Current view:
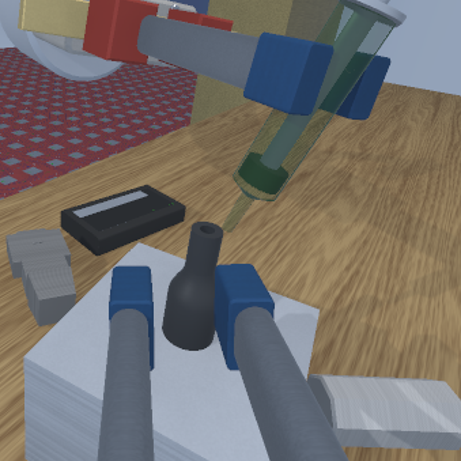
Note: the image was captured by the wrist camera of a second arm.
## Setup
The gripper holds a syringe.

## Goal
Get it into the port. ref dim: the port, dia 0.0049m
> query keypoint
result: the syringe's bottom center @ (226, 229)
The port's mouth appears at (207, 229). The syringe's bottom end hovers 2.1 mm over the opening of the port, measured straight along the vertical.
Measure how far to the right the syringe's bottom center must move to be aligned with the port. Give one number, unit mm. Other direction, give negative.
-6

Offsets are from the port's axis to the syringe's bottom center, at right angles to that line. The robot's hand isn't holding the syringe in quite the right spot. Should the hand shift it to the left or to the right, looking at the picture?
It should shift it to the left.

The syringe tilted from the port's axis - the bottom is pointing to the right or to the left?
Left

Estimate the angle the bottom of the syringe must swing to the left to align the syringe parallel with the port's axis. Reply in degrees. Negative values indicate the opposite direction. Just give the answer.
-18

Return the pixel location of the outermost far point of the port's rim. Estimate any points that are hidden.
(208, 225)

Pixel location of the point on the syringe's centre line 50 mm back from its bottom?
(322, 81)

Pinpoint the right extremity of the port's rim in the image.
(215, 231)

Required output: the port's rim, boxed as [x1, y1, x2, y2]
[199, 225, 215, 233]

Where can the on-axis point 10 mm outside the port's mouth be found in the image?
(212, 201)

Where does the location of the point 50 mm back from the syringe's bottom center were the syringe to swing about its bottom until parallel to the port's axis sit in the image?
(262, 64)

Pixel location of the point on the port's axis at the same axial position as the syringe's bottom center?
(208, 223)

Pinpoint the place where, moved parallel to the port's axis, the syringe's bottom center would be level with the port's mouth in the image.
(225, 234)
